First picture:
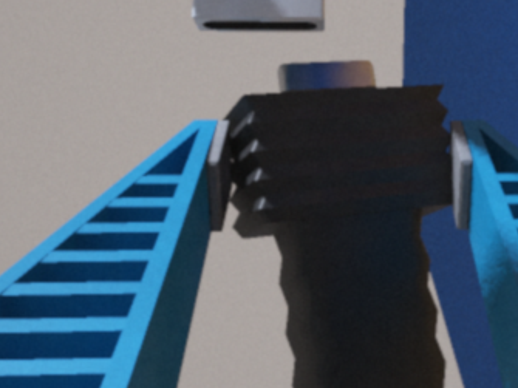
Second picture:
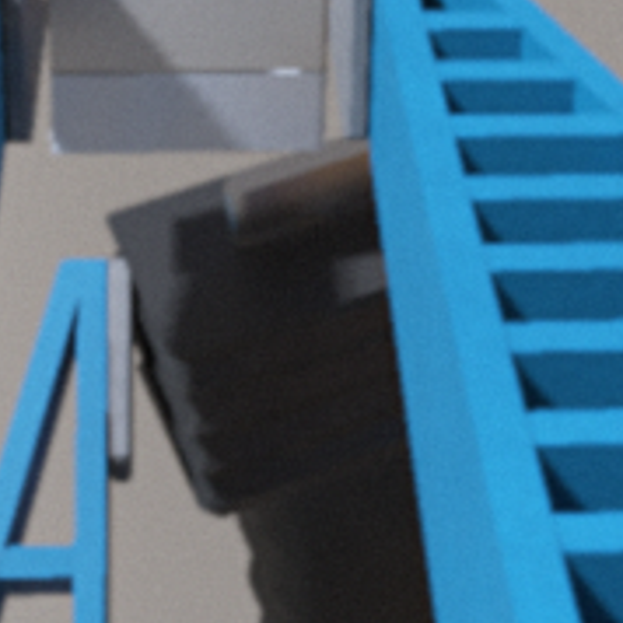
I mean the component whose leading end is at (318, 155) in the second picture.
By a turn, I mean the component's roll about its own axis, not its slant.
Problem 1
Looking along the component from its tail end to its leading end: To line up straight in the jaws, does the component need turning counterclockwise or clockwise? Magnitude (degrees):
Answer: Counterclockwise, 18 deg
